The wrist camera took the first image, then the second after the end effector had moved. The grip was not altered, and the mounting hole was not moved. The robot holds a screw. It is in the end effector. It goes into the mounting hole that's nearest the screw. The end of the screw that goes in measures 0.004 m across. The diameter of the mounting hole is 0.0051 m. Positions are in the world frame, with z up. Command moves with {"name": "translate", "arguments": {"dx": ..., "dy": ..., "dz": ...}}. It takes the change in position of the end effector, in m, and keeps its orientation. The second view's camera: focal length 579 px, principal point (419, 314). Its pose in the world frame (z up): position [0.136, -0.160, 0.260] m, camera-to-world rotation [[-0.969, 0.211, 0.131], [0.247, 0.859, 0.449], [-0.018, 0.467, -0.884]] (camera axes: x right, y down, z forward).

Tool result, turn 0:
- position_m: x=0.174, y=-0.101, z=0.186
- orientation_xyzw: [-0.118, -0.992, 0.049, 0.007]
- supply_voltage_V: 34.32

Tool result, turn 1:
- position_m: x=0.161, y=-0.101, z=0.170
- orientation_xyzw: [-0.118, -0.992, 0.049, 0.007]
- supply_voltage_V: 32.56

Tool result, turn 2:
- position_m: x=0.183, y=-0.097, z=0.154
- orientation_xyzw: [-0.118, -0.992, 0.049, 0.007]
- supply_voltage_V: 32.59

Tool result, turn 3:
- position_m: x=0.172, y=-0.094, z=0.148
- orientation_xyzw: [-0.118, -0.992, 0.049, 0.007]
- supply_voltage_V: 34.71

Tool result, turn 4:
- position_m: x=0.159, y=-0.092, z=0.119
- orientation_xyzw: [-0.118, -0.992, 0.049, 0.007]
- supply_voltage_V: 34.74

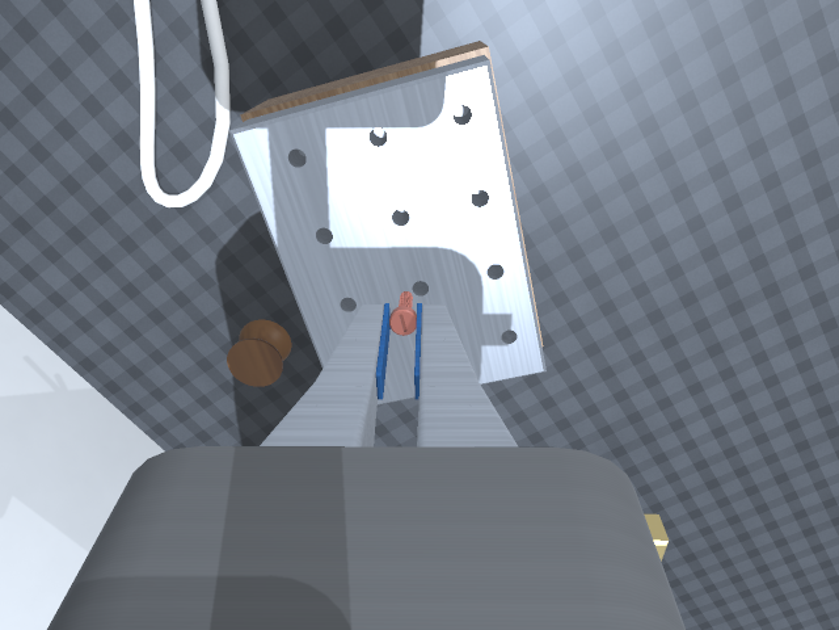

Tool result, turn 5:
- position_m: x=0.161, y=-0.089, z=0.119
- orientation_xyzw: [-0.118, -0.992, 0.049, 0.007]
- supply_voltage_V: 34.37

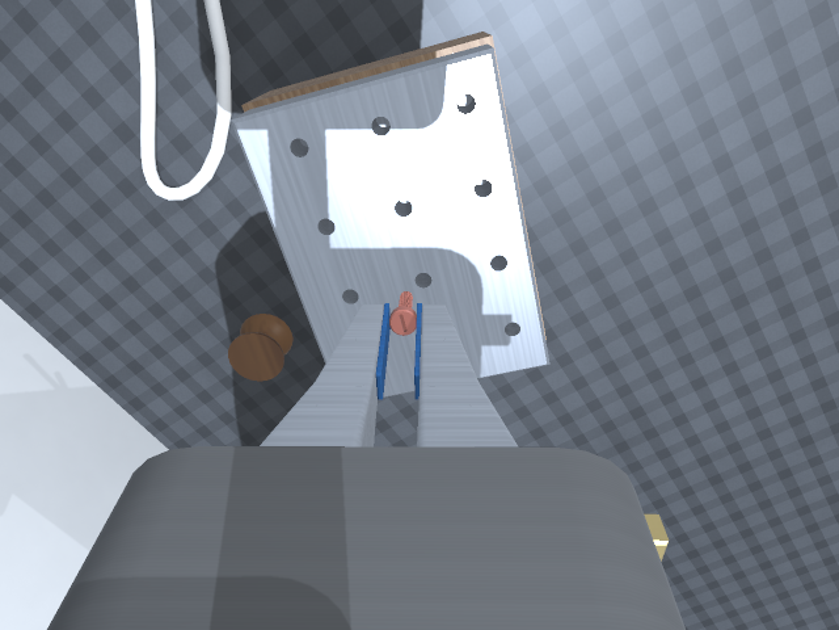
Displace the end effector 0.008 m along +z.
{"name": "translate", "arguments": {"dx": 0.000, "dy": 0.000, "dz": 0.008}}
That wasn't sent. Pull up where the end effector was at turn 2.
x=0.183, y=-0.097, z=0.154
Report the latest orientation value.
[-0.118, -0.992, 0.049, 0.007]
